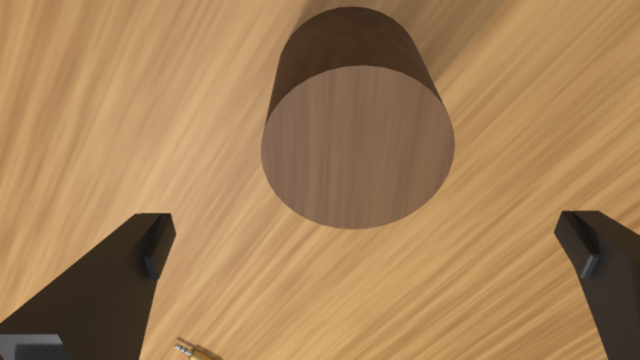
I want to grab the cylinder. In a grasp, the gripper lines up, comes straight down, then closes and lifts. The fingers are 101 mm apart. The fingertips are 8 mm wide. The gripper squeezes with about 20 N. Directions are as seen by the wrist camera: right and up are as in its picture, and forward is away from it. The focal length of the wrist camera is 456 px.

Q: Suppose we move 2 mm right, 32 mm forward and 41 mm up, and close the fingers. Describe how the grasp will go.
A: It's held firmly, and lifts cleanly.
